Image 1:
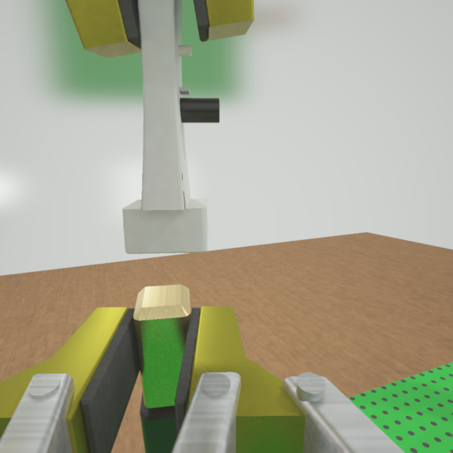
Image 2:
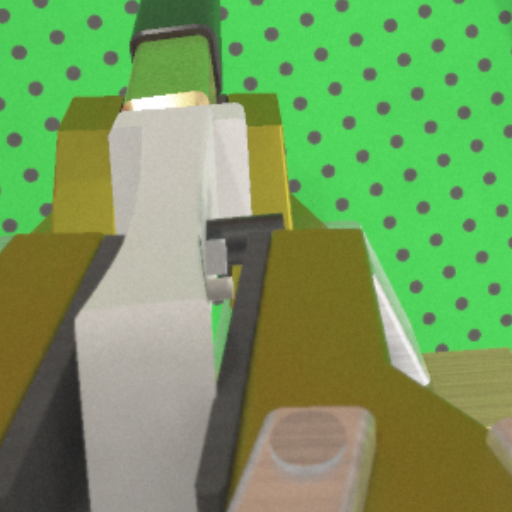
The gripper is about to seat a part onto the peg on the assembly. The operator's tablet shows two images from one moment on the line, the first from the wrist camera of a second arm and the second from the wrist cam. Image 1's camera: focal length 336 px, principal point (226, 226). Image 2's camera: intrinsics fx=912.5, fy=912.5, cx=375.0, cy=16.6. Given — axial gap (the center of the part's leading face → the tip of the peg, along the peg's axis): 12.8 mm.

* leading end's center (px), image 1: (170, 243)
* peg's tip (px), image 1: (162, 295)
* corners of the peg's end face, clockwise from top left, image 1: (144, 286), (181, 284), (181, 304), (141, 307)
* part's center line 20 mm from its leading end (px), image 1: (167, 155)
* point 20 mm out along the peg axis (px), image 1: (155, 216)
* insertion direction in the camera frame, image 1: [0.00, 0.93, 0.36]
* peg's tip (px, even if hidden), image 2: (169, 139)
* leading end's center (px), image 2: (184, 166)
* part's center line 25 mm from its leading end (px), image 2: (177, 232)
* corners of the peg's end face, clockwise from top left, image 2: (134, 116), (195, 107), (204, 161), (144, 171)
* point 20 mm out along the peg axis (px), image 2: (163, 204)
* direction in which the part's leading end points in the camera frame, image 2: [-0.17, -0.13, 0.98]
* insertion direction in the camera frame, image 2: [-0.17, -0.30, 0.94]
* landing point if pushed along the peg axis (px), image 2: (186, 128)
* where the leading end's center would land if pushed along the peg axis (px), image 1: (174, 291)

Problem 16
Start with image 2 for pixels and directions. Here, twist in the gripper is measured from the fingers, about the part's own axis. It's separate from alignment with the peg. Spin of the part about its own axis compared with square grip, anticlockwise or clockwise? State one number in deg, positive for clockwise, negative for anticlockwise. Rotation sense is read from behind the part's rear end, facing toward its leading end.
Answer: -1.5

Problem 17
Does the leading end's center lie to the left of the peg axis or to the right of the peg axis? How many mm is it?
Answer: 2 mm right

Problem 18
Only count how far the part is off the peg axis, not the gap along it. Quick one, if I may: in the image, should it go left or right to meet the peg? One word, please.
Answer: left

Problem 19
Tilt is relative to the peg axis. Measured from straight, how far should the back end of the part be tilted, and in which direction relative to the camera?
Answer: 10.0°, away from the camera

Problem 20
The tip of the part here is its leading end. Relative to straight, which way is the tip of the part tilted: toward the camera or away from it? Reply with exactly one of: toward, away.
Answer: away

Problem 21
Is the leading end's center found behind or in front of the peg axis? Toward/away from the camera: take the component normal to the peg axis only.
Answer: in front

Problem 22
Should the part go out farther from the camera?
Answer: Yes

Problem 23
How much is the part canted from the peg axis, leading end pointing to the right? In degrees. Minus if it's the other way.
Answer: 1.0

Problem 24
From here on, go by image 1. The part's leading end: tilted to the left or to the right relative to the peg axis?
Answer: left

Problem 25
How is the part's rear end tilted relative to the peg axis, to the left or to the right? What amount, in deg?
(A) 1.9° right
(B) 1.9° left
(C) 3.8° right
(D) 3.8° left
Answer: A

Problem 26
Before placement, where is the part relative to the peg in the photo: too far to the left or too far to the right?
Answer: It's too far to the right.

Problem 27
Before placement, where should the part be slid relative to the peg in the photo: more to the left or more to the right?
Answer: It should be slid more to the left.
